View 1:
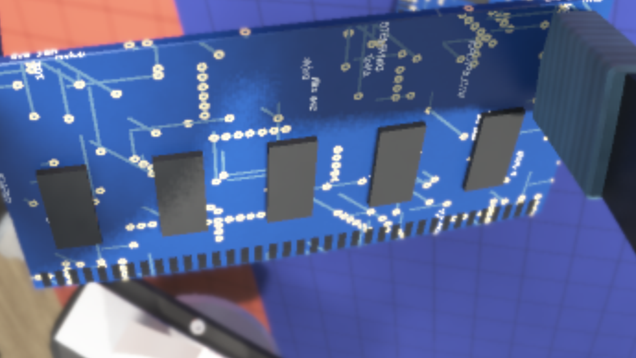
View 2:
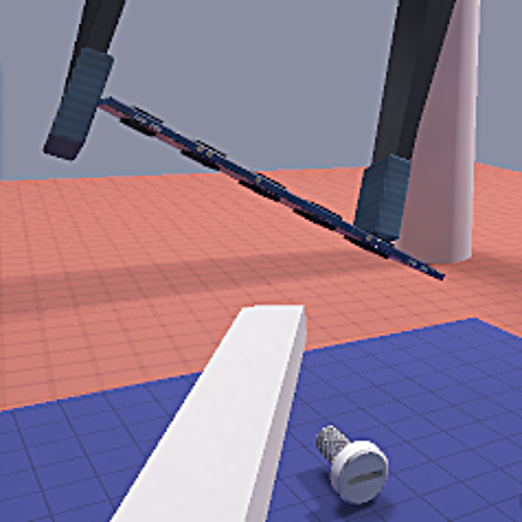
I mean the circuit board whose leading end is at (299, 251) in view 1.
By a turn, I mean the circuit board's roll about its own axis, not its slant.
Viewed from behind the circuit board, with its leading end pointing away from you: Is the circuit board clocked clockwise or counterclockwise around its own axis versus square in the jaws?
counterclockwise
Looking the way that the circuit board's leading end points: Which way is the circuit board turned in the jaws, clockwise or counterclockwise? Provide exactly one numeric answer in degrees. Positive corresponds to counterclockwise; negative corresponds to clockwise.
10
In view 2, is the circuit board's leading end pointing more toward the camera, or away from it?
toward
